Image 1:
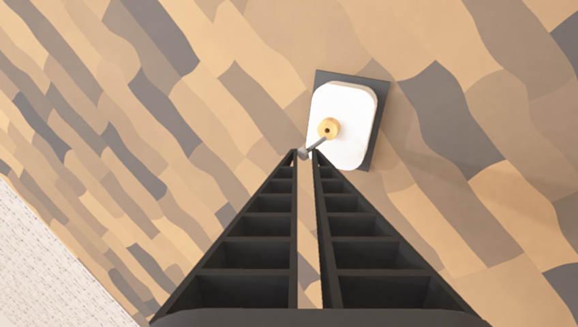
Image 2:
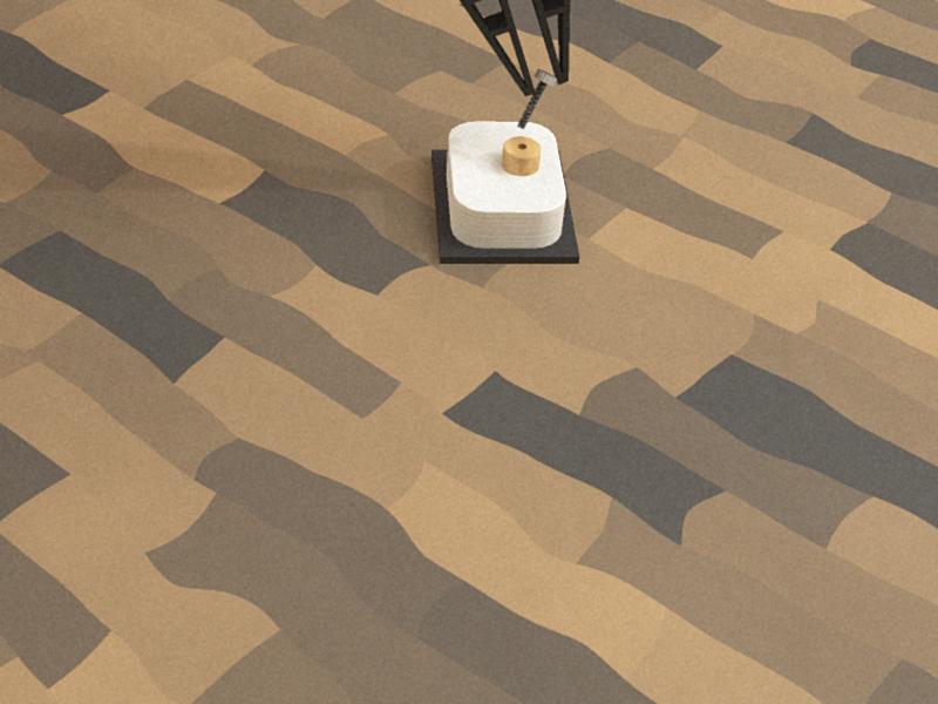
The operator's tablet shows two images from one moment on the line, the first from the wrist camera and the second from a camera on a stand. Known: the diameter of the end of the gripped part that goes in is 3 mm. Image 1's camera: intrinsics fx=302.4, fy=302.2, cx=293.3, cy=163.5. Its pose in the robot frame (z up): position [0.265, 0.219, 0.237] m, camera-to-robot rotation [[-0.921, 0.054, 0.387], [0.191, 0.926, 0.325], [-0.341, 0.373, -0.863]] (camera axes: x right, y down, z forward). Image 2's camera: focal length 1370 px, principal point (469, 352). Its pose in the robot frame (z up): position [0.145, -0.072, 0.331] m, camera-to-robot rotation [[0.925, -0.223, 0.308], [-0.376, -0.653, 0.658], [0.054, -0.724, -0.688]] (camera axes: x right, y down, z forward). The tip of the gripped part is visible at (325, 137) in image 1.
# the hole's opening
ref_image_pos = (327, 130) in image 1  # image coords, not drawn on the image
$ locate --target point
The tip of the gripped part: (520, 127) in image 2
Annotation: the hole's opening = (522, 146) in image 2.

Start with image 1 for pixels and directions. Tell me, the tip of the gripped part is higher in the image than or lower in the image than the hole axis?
lower
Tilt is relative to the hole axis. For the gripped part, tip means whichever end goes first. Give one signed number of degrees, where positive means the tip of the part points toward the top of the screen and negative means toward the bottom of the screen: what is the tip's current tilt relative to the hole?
17.5
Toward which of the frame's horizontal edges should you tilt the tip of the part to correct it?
Toward the bottom edge
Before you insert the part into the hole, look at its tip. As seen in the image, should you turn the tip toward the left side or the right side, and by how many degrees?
The left side, 27.5 degrees
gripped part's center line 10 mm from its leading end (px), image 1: (313, 146)
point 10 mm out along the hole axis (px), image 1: (322, 135)
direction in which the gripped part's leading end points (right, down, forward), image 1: [0.72, -0.53, 0.46]
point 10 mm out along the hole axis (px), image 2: (524, 121)
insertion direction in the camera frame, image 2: [-0.05, 0.72, 0.69]
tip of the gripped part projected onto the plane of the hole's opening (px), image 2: (519, 142)
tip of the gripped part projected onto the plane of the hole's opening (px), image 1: (327, 134)
